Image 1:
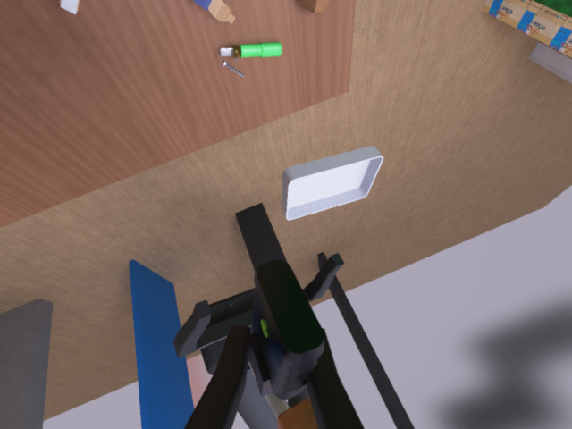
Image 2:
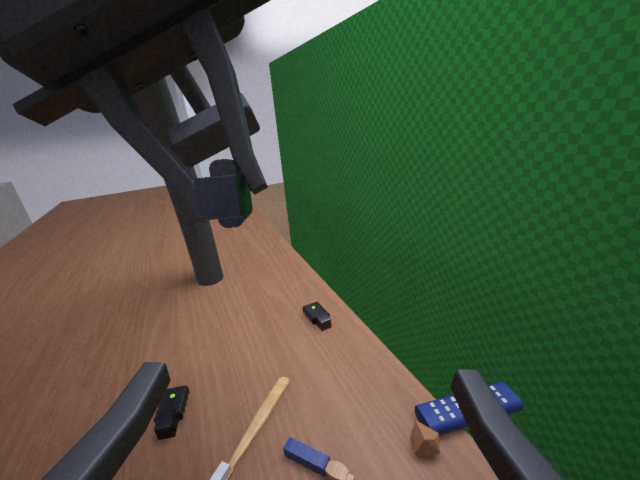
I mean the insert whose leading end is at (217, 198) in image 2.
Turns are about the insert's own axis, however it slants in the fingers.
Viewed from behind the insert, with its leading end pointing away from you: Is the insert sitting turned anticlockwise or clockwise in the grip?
anticlockwise
